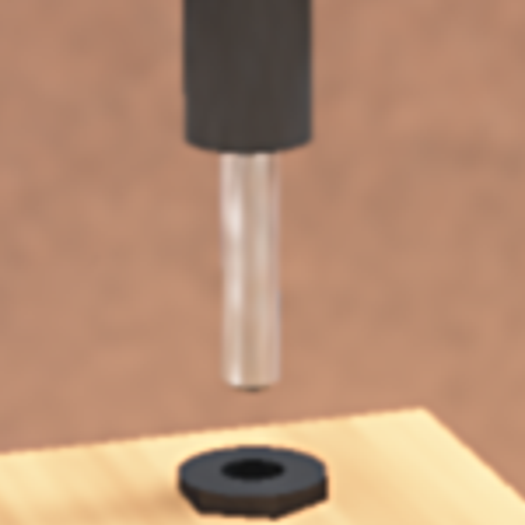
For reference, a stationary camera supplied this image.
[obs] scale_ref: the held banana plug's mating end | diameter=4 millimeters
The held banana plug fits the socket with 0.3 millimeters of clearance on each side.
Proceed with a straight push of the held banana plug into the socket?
Yes. It's lined up and straight, so guide it straight in.
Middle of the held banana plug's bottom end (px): (251, 385)
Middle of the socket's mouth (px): (252, 470)
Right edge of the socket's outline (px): (285, 470)
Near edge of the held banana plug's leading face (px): (251, 391)
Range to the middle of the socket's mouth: 29.3 cm
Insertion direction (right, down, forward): [0.03, 0.96, 0.26]
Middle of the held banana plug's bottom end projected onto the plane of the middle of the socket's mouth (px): (252, 470)
